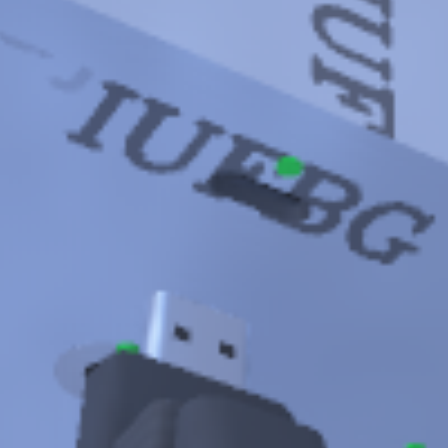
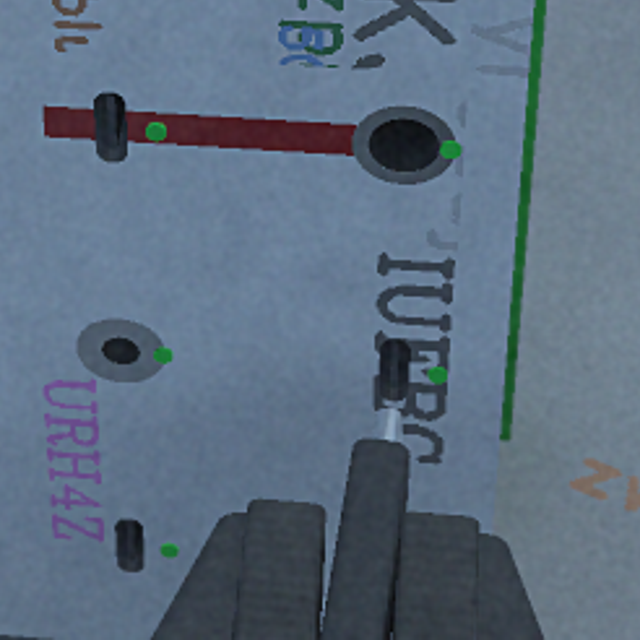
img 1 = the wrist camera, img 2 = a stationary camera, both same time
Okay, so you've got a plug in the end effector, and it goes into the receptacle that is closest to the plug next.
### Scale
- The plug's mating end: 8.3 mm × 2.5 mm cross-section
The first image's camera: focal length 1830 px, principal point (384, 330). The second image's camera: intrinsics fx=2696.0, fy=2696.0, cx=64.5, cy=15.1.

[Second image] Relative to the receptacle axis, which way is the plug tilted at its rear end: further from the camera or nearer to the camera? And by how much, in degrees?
0.0°
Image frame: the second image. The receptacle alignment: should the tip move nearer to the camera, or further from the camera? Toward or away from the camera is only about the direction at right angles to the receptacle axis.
further
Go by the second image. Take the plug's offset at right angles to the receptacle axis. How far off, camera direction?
4.7 mm too close to the camera.
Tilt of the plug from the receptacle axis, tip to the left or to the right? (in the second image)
right
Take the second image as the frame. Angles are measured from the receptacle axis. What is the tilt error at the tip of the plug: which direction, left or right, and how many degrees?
Right, 3.7°
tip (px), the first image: (200, 312)
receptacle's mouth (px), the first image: (261, 197)
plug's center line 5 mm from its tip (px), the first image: (194, 369)
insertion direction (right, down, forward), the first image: [-0.01, -0.79, 0.61]
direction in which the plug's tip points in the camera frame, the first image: [0.02, -0.83, 0.56]
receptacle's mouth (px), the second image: (394, 370)
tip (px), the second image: (388, 436)
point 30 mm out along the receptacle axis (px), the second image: (378, 605)
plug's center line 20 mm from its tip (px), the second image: (362, 598)
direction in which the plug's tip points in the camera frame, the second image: [0.21, -0.61, 0.76]
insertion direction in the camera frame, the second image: [0.14, -0.62, 0.77]
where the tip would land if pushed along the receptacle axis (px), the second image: (395, 337)
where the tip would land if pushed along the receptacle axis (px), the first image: (208, 176)
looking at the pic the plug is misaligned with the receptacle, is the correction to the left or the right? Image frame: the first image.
to the right
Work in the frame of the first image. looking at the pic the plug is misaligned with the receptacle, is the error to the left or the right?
to the left
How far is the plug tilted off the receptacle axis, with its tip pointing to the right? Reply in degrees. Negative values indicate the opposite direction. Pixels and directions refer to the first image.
+1.8
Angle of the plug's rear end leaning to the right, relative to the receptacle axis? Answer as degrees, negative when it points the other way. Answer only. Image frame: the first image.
-1.8
